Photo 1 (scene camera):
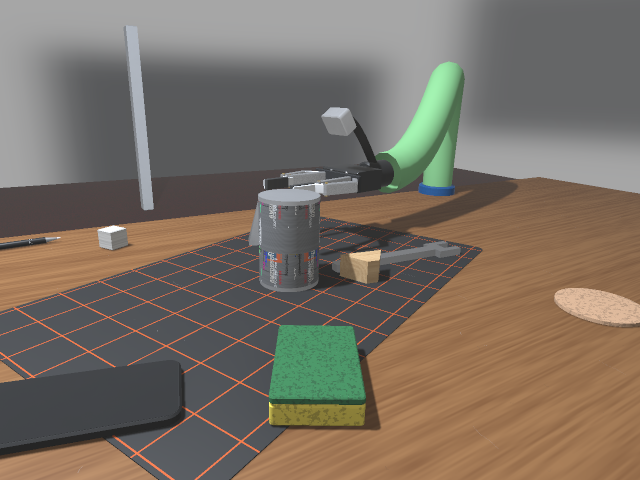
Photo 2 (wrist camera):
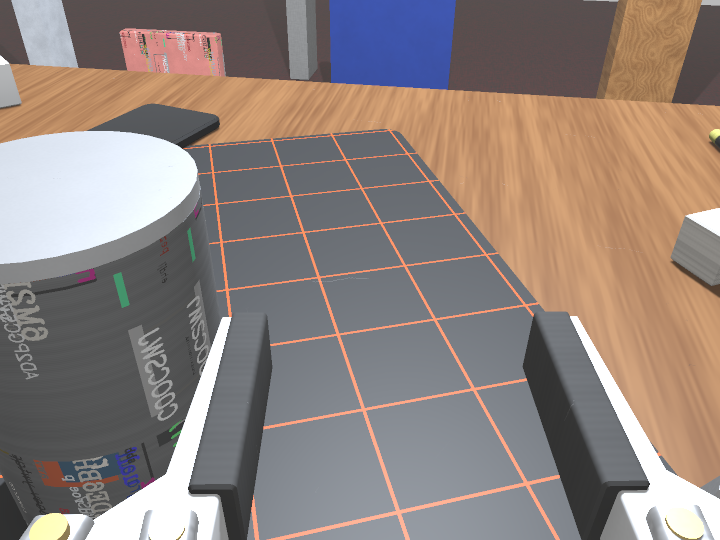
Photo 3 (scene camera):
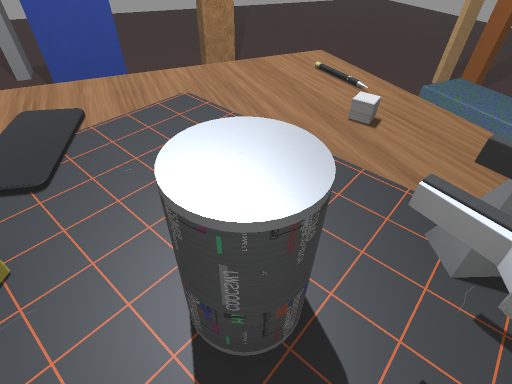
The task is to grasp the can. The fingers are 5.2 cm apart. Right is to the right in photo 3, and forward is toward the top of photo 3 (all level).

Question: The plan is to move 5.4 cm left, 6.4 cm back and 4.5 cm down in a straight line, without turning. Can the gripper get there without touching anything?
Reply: Yes
